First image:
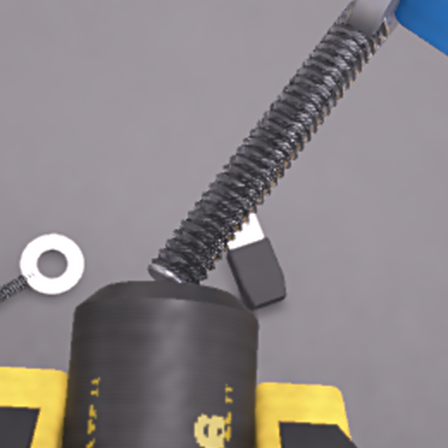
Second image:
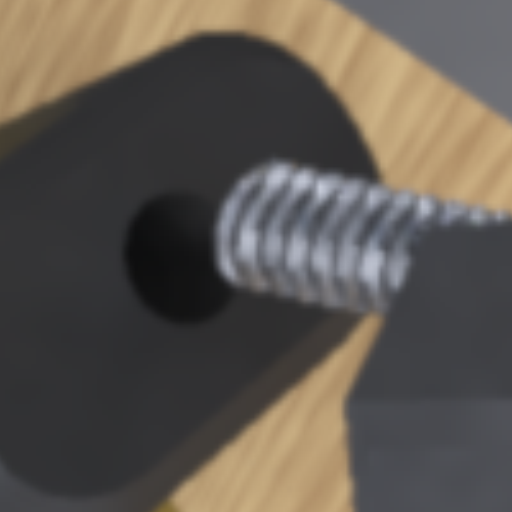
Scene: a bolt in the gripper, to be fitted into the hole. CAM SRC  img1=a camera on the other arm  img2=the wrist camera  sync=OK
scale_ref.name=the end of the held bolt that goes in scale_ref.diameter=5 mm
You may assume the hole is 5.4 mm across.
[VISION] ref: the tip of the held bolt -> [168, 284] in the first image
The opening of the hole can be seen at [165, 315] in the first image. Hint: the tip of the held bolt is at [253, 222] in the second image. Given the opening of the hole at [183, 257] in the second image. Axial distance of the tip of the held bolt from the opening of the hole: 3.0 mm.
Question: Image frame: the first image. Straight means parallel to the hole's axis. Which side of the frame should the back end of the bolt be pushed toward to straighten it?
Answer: Left
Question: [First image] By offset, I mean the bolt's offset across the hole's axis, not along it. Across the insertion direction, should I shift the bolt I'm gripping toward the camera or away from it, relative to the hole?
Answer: I should shift it toward the camera.
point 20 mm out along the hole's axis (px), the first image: [180, 100]
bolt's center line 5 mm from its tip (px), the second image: [363, 246]
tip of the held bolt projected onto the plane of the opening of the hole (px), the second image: [202, 244]
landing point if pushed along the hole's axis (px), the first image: [165, 318]
